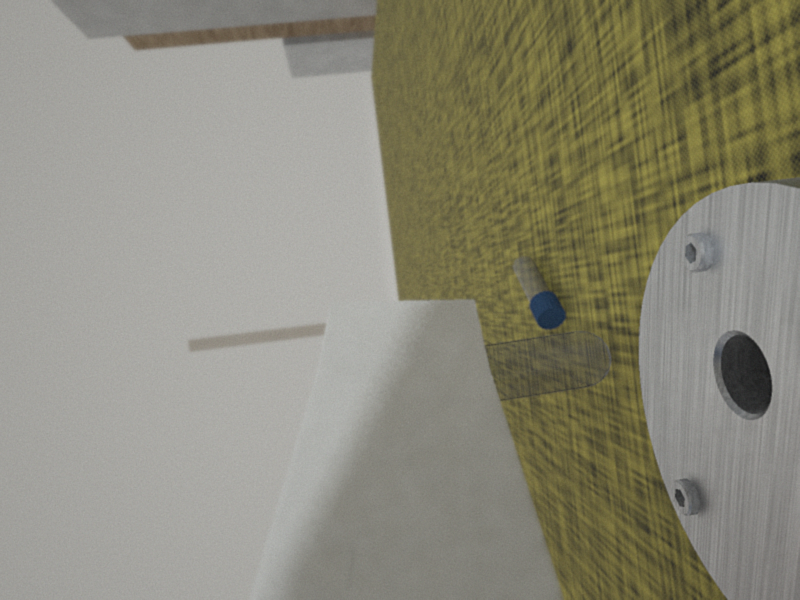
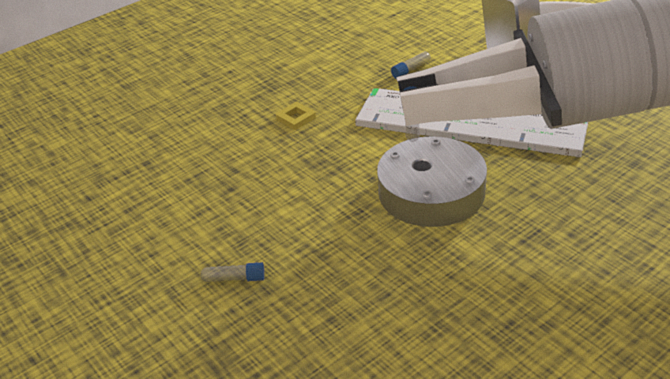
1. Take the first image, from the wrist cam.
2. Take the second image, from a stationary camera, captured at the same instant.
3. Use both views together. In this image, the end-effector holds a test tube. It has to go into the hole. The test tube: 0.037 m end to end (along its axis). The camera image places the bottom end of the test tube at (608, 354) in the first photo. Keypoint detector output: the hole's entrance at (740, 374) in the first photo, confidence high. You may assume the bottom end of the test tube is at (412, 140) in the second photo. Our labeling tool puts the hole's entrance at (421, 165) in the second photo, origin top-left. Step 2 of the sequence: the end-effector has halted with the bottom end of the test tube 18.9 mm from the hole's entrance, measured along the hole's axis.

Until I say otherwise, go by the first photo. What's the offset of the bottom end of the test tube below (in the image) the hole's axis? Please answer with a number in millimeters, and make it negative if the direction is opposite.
-6

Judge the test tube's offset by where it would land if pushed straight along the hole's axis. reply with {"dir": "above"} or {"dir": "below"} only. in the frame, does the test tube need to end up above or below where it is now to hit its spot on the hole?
{"dir": "below"}

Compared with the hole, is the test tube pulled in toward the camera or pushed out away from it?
Pushed out
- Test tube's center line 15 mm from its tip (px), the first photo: (512, 369)
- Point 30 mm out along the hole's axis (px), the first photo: (548, 401)
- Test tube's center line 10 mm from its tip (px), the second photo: (412, 127)
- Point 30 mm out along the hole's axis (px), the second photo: (421, 127)
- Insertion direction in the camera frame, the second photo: [0.07, 0.77, 0.63]
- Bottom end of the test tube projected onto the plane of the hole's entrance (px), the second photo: (413, 163)
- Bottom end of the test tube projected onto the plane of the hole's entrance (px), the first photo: (724, 339)

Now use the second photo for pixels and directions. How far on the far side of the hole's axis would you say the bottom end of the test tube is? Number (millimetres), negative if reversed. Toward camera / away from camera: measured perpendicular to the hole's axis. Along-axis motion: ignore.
2

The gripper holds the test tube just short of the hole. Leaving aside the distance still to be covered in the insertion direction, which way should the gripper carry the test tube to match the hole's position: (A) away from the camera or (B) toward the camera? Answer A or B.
B
